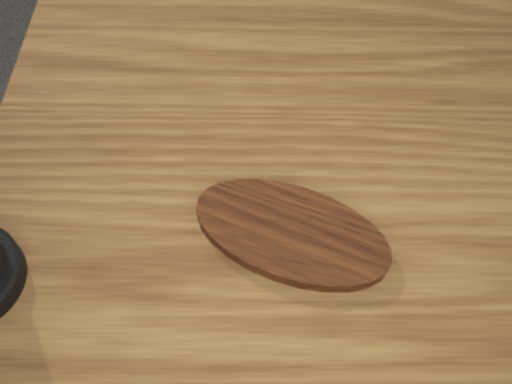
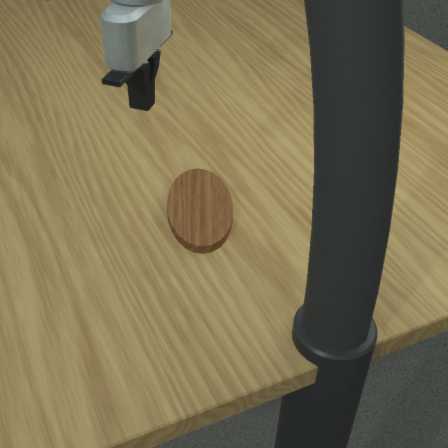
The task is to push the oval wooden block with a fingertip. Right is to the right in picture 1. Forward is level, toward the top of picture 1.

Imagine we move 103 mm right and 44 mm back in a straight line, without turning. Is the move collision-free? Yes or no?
Yes
